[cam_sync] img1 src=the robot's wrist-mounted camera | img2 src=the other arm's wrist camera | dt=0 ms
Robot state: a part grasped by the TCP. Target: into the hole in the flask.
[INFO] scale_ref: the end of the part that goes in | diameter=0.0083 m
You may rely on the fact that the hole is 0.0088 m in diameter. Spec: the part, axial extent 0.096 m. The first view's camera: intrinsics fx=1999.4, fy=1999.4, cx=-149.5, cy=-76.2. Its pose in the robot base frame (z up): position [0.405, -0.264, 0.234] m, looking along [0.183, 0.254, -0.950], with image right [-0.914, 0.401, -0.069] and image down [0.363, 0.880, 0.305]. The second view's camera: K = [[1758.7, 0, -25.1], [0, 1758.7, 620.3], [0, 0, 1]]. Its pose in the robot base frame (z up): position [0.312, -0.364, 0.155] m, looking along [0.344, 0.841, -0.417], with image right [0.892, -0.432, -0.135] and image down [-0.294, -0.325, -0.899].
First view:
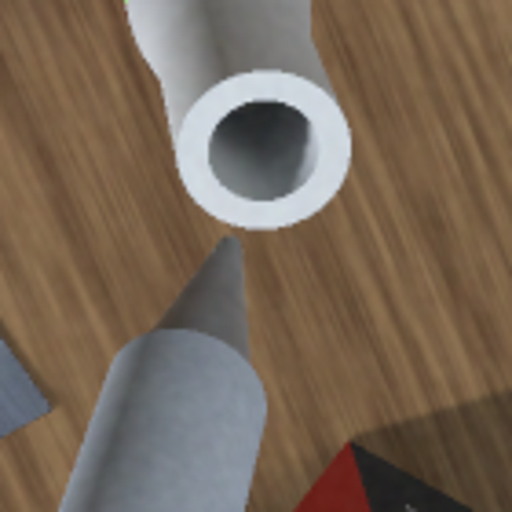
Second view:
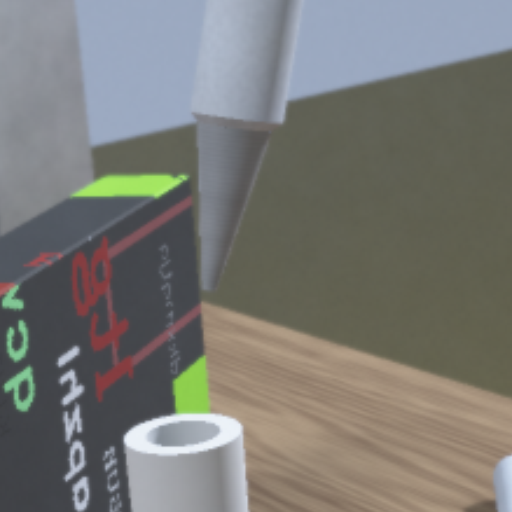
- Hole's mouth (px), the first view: [263, 151]
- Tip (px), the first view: [230, 244]
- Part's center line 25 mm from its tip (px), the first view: [168, 454]
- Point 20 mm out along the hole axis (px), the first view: [299, 268]
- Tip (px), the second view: [209, 289]
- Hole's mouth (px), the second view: [182, 433]
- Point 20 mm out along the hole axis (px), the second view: [167, 265]
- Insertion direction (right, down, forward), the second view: [0.14, 0.90, 0.42]
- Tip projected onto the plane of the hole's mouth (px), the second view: [220, 427]
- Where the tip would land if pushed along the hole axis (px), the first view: [207, 150]
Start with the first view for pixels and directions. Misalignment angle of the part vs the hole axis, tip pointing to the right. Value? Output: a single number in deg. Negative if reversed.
15
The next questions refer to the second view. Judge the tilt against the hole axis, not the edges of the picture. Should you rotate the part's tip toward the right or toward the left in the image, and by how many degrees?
Toward the right, 14°
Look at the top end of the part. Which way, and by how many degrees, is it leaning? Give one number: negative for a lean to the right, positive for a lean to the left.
-14°
